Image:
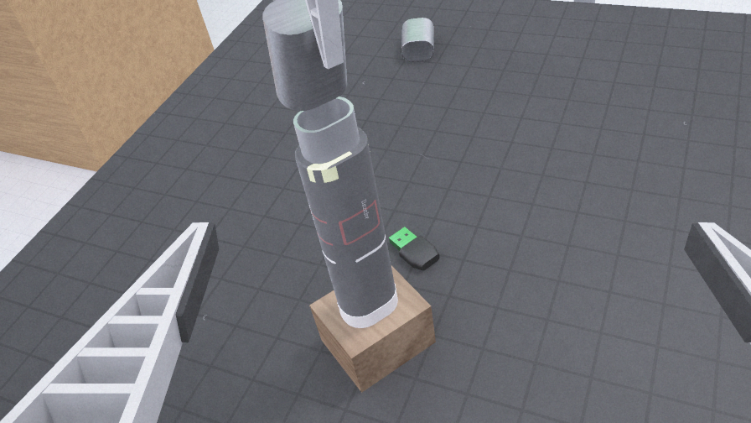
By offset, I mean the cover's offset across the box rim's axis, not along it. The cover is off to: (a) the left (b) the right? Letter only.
a
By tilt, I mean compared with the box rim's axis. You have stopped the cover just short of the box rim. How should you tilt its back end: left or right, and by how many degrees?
Left, 5°
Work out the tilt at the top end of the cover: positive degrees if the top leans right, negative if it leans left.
+5°
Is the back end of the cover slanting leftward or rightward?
It slants rightward.
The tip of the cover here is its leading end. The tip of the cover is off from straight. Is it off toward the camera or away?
away
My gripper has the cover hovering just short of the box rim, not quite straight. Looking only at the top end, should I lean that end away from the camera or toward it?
Away from the camera.
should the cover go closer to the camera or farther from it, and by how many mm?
closer to the camera, 2.3 mm
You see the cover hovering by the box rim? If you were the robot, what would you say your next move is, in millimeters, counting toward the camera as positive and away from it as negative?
+2.3 mm
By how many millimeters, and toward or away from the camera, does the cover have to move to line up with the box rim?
2.3 mm toward the camera.
